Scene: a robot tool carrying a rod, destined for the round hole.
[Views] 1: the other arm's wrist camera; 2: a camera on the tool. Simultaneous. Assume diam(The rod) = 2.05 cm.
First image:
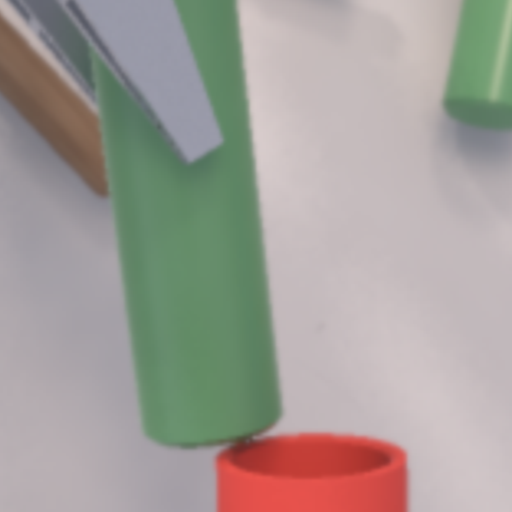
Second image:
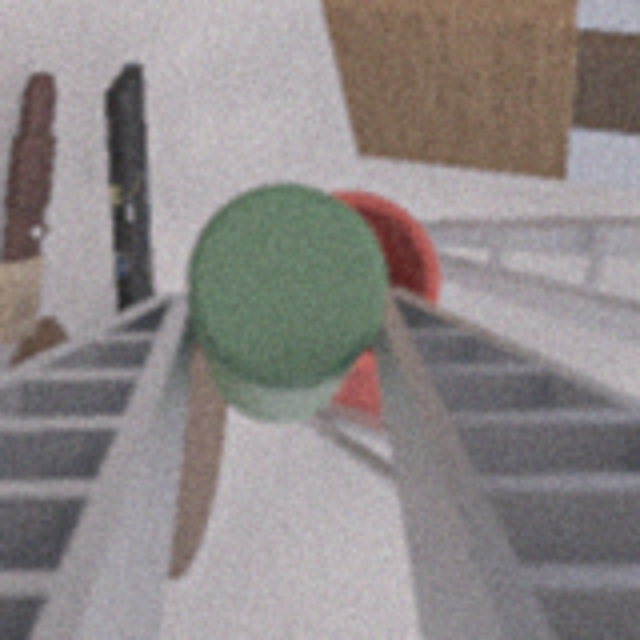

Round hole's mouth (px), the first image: (311, 455)
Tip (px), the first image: (213, 428)
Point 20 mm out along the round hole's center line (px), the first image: (309, 309)
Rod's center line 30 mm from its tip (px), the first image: (188, 219)
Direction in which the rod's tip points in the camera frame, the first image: [0.11, 0.98, 0.17]
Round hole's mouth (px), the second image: (352, 276)
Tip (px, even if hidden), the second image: (276, 348)
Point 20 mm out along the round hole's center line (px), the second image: (358, 238)
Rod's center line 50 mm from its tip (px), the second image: (283, 300)
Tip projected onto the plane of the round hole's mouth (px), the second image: (276, 352)
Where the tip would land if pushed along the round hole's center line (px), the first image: (214, 444)
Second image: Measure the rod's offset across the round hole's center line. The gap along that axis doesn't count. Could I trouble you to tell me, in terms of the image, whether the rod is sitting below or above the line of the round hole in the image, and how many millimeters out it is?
Below, 10.8 mm
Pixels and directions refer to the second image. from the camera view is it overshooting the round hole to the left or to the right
to the left
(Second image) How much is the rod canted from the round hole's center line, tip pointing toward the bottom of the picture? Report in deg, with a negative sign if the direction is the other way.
-6
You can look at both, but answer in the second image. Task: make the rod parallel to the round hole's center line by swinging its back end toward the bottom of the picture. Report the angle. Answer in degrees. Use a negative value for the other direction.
-6
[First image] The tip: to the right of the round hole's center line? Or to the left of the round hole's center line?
Left
